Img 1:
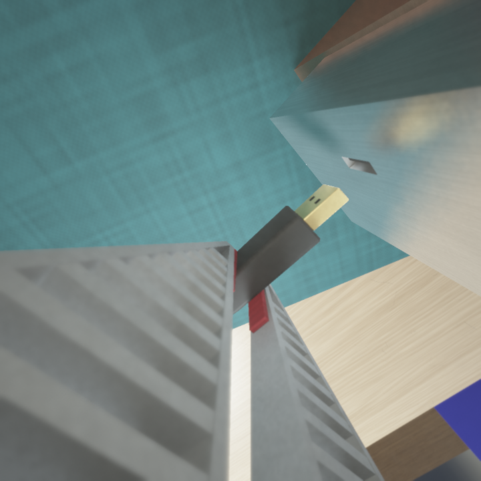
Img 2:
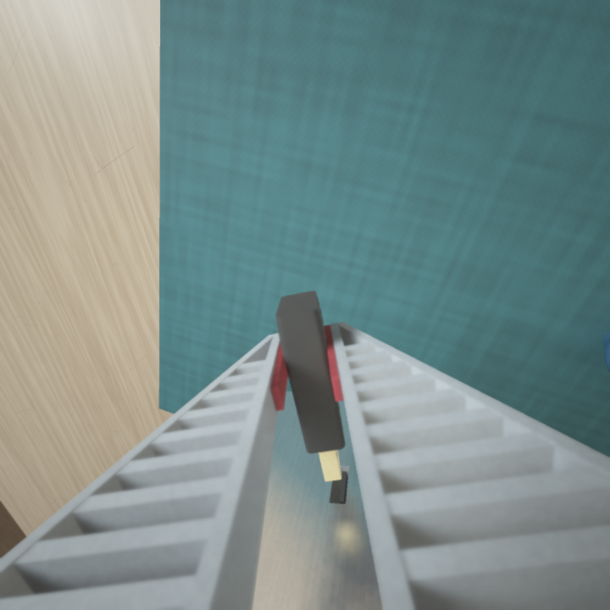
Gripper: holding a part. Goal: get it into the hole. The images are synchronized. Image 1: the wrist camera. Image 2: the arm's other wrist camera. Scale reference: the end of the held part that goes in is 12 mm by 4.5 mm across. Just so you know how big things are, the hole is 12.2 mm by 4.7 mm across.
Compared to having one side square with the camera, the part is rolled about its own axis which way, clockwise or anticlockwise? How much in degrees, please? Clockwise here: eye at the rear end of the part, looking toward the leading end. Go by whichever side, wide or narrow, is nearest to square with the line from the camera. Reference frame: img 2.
6° clockwise

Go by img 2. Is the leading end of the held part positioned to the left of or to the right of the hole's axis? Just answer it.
left

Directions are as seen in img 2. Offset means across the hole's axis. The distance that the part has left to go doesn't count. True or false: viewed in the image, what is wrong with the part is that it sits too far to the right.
False

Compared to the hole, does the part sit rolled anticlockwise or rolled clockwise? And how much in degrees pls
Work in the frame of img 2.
13° anticlockwise

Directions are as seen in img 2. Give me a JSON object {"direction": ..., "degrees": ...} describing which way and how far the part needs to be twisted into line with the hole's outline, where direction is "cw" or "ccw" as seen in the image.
{"direction": "cw", "degrees": 13}

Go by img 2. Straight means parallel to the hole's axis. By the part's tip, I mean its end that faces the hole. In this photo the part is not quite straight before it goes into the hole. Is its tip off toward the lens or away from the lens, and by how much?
Toward the lens, 2°

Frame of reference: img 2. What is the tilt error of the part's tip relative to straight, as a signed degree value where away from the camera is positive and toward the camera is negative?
-2°

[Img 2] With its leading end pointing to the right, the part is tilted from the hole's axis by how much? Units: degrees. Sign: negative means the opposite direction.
-1

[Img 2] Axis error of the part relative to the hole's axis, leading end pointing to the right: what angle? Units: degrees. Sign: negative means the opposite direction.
-1
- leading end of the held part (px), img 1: (335, 191)
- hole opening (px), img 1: (358, 165)
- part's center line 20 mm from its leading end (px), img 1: (282, 239)
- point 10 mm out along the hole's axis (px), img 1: (330, 191)
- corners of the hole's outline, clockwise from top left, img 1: (341, 156), (369, 161), (377, 175), (349, 168)
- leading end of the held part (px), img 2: (331, 462)
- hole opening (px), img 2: (339, 483)
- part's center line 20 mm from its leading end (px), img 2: (319, 405)
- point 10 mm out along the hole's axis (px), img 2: (333, 458)
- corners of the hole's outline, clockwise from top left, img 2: (334, 465), (349, 465), (345, 504), (329, 502)
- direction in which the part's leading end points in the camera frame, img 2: [0.19, 0.93, 0.30]
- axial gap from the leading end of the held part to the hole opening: 8.9 mm
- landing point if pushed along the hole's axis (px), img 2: (336, 484)
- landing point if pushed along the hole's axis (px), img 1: (360, 167)
